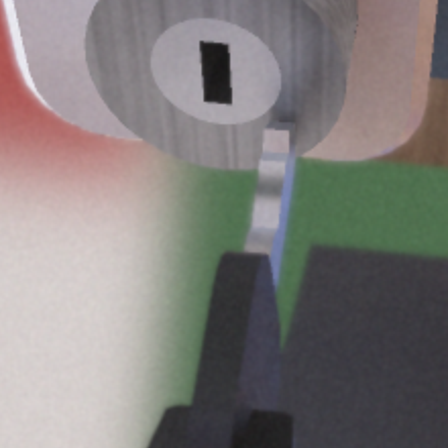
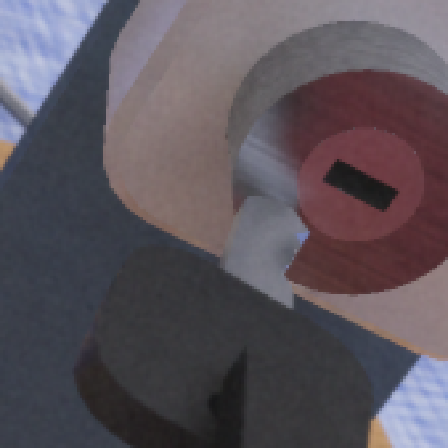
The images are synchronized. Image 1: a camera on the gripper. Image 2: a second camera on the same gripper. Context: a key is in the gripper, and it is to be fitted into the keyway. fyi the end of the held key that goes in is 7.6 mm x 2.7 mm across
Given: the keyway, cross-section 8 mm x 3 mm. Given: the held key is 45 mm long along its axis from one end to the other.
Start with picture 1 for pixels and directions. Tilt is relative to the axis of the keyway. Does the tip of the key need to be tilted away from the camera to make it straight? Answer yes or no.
yes

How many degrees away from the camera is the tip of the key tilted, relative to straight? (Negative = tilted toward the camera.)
-11.8°

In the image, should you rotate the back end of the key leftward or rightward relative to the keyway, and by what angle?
Leftward, 2.9°

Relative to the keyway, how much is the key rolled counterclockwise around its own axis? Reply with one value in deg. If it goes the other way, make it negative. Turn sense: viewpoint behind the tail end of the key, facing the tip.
2.0

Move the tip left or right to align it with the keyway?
left

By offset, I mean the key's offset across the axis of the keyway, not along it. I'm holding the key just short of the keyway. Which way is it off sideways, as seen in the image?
Right.
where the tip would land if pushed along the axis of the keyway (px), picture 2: (275, 210)
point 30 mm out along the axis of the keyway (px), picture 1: (156, 287)
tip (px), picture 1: (283, 128)
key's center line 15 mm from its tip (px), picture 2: (258, 279)
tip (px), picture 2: (276, 212)
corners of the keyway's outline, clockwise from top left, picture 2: (337, 158), (399, 190), (384, 212), (321, 180)
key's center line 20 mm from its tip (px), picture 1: (257, 288)
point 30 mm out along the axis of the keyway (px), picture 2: (402, 360)
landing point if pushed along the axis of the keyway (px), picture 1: (283, 126)
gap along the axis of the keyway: 0.4 mm
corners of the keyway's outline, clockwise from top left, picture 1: (199, 40), (229, 43), (232, 104), (204, 101)
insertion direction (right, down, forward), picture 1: [0.06, -0.76, 0.64]

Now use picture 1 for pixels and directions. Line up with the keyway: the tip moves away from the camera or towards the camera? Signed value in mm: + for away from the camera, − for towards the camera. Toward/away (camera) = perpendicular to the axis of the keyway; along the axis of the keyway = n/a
-4.6

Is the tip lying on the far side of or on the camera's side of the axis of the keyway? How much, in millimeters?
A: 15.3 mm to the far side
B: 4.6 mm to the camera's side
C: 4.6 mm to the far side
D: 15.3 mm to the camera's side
C
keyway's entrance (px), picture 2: (360, 185)
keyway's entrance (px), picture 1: (216, 73)

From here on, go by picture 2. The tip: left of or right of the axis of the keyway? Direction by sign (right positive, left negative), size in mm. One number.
-9.3

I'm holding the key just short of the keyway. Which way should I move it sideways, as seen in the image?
Right.

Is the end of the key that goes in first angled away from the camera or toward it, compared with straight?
away

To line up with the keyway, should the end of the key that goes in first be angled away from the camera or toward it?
toward
